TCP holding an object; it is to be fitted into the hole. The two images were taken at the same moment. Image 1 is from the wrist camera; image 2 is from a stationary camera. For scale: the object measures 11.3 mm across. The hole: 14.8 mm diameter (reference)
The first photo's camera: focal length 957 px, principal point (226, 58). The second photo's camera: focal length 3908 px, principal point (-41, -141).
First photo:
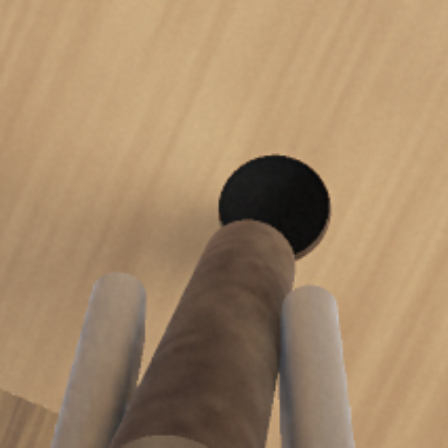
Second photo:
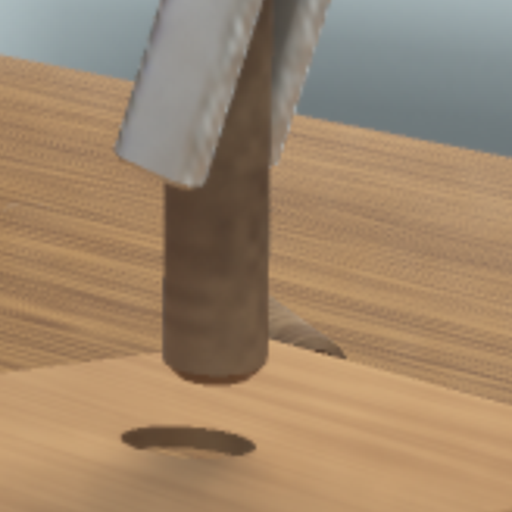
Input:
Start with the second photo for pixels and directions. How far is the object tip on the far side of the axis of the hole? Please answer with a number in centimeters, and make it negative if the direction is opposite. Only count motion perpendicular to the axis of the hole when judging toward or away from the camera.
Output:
-0.44
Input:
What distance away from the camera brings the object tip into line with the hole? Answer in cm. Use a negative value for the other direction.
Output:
0.44
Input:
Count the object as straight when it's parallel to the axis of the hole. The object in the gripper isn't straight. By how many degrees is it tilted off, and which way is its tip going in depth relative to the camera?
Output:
6°, tip away from the camera
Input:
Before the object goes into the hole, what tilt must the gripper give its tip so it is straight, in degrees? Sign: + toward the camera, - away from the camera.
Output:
+6°
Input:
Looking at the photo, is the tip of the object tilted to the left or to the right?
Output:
To the right.
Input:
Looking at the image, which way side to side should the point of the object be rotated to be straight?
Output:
Left
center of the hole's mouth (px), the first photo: (274, 210)
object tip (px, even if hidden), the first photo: (250, 261)
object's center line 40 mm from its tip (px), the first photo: (198, 423)
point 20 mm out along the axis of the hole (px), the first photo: (281, 261)
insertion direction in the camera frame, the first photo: [0.01, -0.12, 0.99]
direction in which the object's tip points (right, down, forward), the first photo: [0.13, -0.12, 0.98]
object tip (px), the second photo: (214, 373)
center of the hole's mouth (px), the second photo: (188, 441)
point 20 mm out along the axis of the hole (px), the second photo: (199, 261)
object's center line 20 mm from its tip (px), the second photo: (217, 194)
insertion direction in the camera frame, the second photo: [-0.05, 0.99, 0.08]
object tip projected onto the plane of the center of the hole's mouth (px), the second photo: (209, 453)
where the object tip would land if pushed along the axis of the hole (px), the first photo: (249, 238)
